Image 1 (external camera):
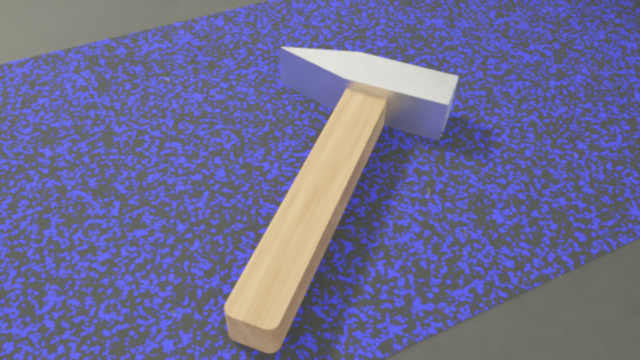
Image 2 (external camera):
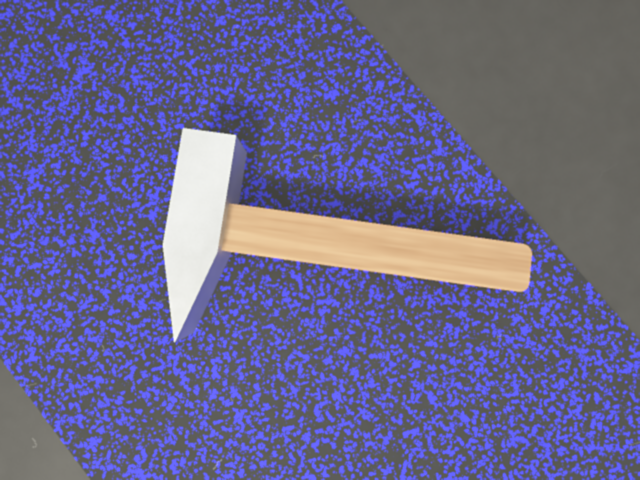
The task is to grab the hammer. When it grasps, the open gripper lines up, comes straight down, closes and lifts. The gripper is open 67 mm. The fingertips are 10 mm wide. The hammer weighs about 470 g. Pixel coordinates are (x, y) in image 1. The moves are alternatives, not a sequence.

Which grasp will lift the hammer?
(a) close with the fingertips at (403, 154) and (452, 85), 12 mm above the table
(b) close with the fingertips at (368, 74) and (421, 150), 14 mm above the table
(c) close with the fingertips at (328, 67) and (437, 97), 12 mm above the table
(a)
